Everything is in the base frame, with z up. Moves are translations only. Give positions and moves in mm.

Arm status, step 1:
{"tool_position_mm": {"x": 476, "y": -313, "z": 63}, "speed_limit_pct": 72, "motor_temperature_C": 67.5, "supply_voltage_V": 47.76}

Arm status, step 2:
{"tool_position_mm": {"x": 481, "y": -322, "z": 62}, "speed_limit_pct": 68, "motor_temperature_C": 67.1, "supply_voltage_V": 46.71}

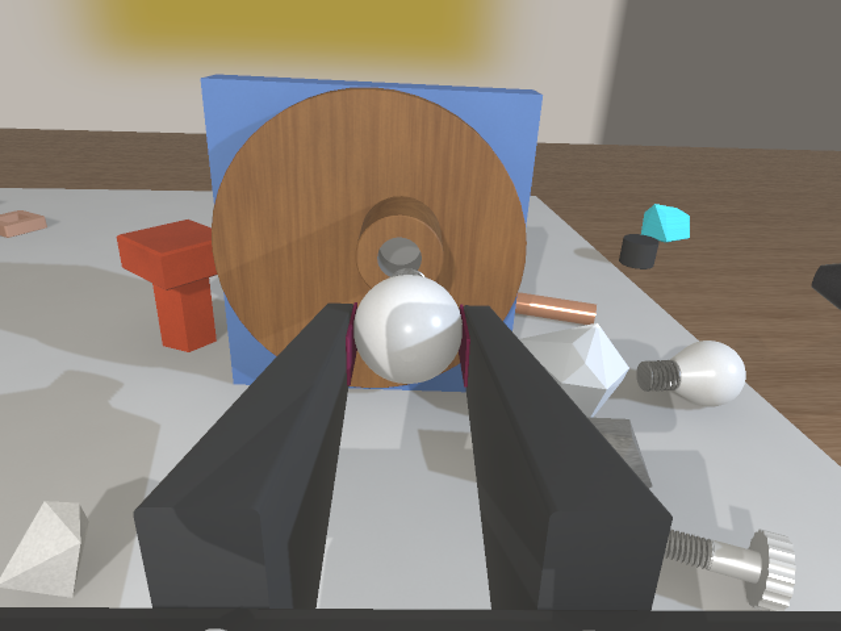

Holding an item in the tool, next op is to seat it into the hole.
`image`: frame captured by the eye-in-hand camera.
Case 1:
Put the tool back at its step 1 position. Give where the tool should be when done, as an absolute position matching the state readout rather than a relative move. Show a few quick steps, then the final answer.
Now at {"x": 481, "y": -322, "z": 62}
Move by {"x": -5, "y": 9, "z": 1}
x: 481 - 5 = 476
y: -322 + 9 = -313
z: 62 + 1 = 63
Answer: {"x": 476, "y": -313, "z": 63}
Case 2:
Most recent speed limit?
68%
